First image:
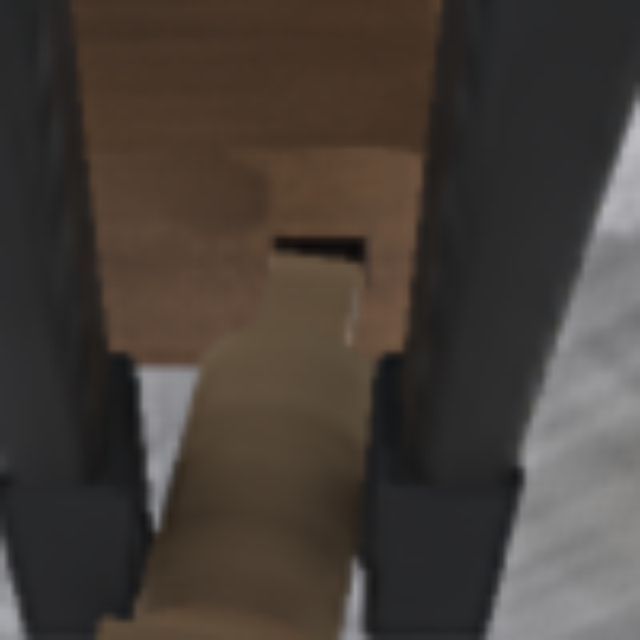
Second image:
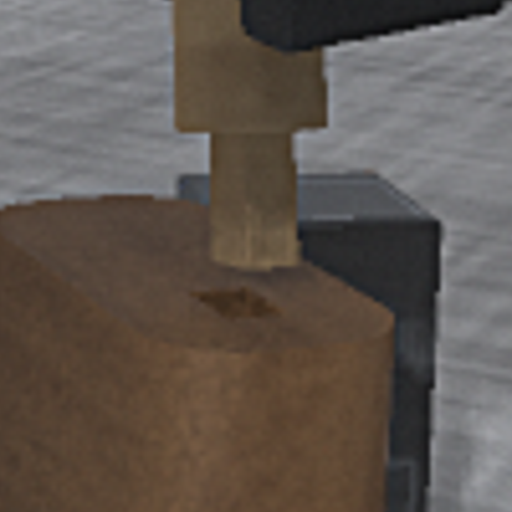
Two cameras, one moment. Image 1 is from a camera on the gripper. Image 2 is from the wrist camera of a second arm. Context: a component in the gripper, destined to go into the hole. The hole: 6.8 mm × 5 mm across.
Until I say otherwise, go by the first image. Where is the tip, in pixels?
(317, 278)

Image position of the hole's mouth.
(318, 263)

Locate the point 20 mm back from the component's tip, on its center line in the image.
(269, 487)

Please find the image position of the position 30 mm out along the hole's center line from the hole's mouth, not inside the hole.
(325, 584)

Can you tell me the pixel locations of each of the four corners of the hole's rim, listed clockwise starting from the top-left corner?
(272, 240), (364, 238), (363, 286), (274, 288)

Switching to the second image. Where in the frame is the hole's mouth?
(238, 302)

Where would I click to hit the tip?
(255, 263)

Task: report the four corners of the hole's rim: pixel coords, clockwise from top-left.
(192, 293), (246, 288), (285, 312), (229, 318)

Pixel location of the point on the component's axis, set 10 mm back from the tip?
(251, 136)

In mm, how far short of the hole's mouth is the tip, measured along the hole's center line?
3 mm

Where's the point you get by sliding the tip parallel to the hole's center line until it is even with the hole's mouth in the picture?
(253, 300)

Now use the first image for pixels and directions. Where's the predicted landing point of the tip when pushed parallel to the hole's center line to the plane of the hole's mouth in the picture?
(316, 250)

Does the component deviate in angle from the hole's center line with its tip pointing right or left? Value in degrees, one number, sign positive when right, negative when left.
10

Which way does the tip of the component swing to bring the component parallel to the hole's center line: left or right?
Left

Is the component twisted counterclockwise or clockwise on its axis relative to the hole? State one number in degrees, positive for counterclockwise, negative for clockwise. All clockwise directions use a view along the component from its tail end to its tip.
-2

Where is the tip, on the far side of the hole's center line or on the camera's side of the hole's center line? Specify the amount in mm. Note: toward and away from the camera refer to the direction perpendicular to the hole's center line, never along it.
1 mm to the camera's side

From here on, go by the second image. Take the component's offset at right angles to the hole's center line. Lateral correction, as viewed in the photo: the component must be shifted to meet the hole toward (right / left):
Left

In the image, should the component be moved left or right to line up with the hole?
Left
